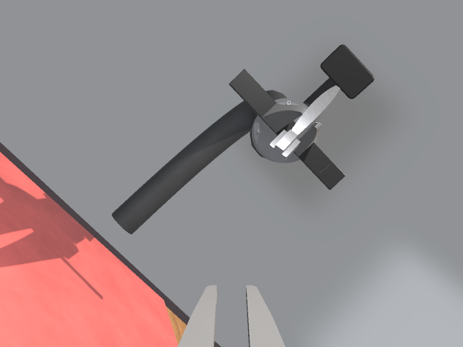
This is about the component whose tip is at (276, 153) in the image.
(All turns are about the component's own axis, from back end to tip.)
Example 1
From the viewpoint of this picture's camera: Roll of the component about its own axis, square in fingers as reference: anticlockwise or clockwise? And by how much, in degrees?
15 deg anticlockwise

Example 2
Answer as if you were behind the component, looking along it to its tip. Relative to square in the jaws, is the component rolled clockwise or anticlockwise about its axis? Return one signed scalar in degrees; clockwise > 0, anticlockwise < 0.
15

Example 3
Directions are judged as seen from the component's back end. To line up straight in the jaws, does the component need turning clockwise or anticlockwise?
Anticlockwise
